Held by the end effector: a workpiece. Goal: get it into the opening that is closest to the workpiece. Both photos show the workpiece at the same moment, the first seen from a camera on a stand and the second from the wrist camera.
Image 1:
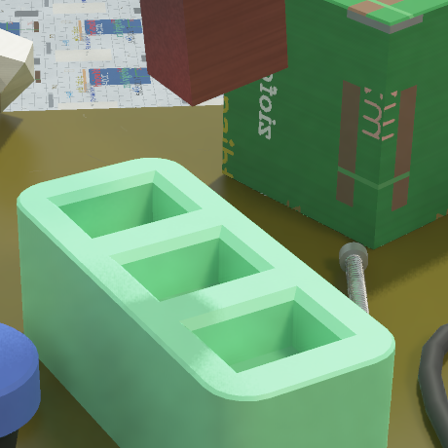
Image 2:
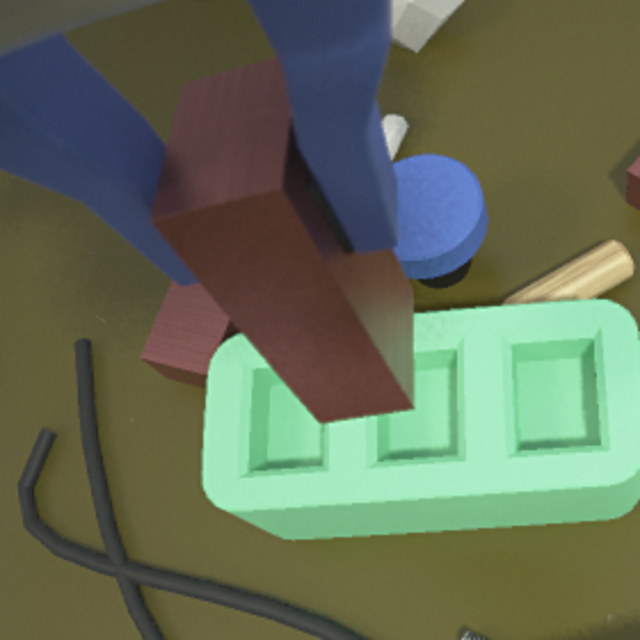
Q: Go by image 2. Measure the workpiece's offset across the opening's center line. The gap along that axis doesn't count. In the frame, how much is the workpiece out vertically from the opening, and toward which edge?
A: 6.6 mm, toward the bottom edge
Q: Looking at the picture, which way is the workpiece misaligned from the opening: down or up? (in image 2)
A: Down
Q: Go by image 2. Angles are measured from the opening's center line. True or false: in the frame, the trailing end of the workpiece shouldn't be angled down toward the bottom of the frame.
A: False
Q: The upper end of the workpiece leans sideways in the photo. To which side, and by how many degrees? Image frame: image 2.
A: Left, 3.6°
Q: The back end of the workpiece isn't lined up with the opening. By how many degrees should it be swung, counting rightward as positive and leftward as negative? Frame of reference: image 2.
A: +3.6°
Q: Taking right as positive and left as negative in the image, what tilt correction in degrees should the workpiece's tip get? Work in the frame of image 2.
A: -3.6°
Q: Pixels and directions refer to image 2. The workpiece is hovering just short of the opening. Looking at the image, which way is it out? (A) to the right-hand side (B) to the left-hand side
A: A
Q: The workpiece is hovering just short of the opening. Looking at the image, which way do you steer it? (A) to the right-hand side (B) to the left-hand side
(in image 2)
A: B
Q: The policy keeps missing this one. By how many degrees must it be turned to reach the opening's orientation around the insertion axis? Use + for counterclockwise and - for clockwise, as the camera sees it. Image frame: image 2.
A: -2.9°
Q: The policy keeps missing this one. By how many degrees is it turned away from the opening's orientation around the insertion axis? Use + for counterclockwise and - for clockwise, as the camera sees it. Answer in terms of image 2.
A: 2.9°
